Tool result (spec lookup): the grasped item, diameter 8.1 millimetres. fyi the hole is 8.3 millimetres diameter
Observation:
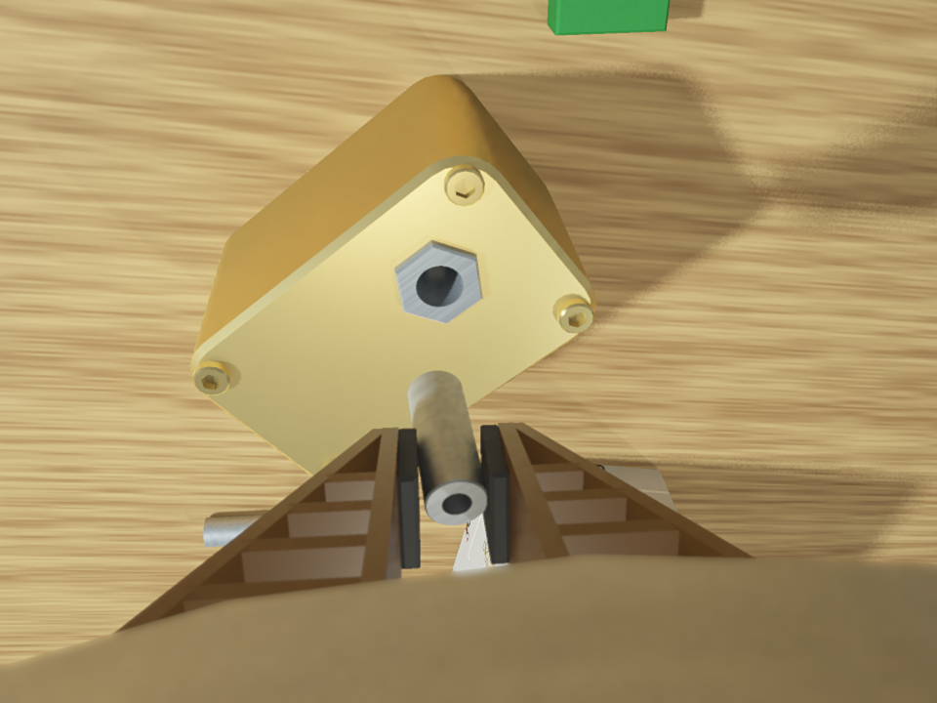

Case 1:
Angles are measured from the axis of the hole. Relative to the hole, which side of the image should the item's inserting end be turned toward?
Right
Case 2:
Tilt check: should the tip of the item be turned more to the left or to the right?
right
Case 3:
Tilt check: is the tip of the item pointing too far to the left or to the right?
left
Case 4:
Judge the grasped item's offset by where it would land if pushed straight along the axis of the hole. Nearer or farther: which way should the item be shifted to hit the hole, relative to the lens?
Nearer
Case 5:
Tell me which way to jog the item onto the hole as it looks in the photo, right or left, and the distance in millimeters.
Right, 3.0 millimeters
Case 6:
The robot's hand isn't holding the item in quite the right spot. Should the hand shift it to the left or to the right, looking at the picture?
It should shift it to the right.
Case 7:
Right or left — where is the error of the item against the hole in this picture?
Left
